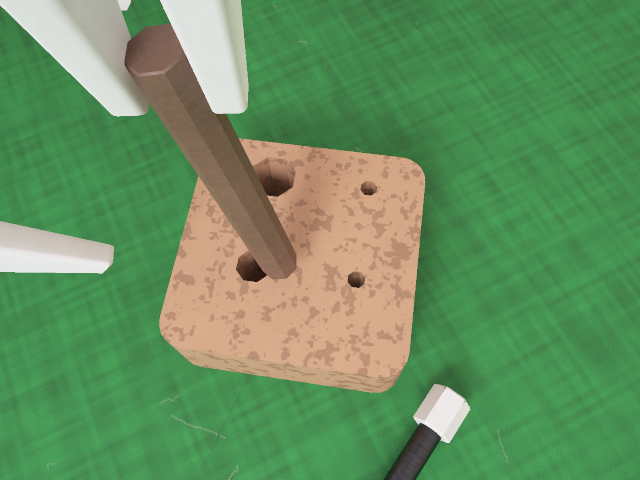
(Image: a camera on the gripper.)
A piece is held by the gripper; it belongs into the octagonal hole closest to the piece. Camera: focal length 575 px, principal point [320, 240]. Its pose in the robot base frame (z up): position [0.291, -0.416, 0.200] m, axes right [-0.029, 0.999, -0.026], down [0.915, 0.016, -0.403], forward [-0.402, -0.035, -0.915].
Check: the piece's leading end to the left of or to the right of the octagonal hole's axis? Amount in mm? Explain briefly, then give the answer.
Leading end at [279, 263], octagonal hole at [253, 265]
Gap along the axis ≈ 7.9 mm
Pushed straight in, it lands at [282, 272]
Its miss has a component of 25.2 px right
Scale that way ≈ 3.15 px/mm
Offset = 25.2 / 3.15 = 8.0 mm
So: 8.0 mm right

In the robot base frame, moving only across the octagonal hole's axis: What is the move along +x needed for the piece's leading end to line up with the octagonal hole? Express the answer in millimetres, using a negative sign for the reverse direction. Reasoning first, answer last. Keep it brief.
Move right ≈ -8.0 mm, along [-0.33, 0.94, 0.00]
Move to the far side ≈ 5.2 mm, along [-0.94, -0.33, 0.00]
x: -8.0 × -0.33 + 5.2 × -0.94 = -2.2 mm
So: -2.2

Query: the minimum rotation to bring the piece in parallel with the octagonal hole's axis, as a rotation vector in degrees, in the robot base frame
[-8, 1, 0]

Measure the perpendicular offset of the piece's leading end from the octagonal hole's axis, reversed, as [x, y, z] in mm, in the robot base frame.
[-2.2, -9.3, 0.0]

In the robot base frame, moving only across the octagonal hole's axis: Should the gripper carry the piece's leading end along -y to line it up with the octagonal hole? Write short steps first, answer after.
Move right ≈ -8.0 mm, along [-0.33, 0.94, 0.00]
Move to the far side ≈ 5.2 mm, along [-0.94, -0.33, 0.00]
y: -8.0 × 0.94 + 5.2 × -0.33 = -9.2 mm
So: Yes

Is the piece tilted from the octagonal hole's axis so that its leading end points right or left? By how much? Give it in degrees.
7 deg right

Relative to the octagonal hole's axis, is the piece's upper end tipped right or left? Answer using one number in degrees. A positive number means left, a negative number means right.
7

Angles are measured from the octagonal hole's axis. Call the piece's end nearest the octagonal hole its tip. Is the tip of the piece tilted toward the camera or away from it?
toward

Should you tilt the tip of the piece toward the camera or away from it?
away

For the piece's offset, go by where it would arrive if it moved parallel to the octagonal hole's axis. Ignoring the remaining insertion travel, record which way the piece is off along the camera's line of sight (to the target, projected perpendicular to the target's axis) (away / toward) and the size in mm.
Toward, 5.2 mm

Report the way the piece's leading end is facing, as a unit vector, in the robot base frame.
[0.01, 0.13, -0.99]

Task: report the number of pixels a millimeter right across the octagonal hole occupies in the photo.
3.1

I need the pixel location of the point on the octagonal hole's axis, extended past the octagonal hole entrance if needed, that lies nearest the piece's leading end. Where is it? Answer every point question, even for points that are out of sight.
[250, 256]

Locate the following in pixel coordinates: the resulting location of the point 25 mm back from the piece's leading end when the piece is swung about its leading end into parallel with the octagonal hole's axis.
[271, 228]
